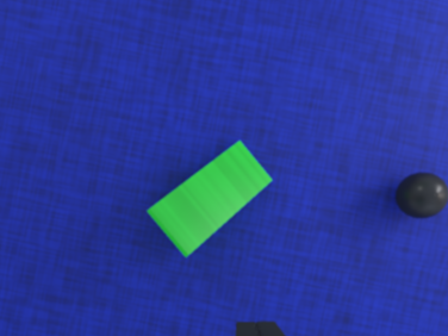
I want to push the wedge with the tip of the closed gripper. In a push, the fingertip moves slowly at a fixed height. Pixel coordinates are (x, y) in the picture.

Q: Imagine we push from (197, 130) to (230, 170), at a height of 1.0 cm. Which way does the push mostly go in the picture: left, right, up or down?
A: down

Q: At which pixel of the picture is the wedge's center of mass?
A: (201, 205)

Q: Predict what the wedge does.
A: It slides, and turns clockwise by about 25° (seen from above).
